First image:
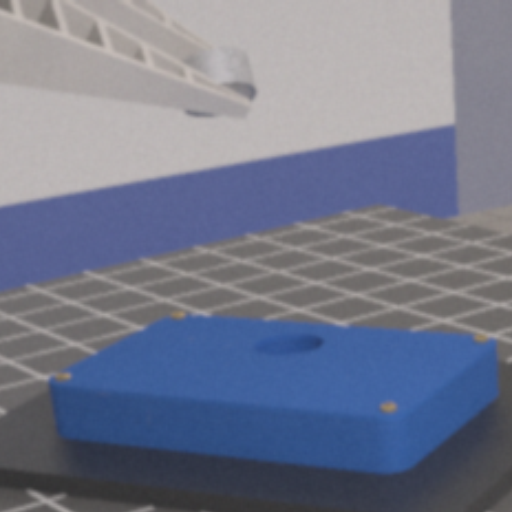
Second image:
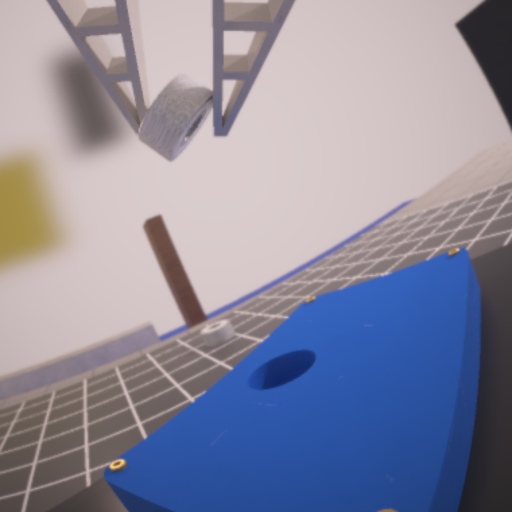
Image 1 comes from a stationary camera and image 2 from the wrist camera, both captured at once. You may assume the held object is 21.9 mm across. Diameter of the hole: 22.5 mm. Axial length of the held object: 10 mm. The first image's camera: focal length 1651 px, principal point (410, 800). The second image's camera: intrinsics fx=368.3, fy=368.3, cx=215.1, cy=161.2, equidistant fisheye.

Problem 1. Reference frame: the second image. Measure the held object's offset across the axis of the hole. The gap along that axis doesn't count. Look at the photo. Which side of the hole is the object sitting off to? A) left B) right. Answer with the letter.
B
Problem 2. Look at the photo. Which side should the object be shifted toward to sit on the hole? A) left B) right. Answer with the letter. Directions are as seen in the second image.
A
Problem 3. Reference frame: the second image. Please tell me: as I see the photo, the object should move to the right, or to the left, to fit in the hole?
To the left
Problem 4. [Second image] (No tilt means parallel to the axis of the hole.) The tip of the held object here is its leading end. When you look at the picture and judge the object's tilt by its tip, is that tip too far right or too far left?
The tip is too far right.
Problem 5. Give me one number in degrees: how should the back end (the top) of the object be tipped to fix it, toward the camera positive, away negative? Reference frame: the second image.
-5°
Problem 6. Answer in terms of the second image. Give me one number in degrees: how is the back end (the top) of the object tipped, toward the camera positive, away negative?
+5°
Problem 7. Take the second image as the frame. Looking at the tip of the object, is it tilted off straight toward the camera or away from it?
Away
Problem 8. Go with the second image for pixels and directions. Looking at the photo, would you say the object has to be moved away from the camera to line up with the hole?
Yes
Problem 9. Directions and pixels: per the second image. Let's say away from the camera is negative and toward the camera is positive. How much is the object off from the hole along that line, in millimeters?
+13.9 mm
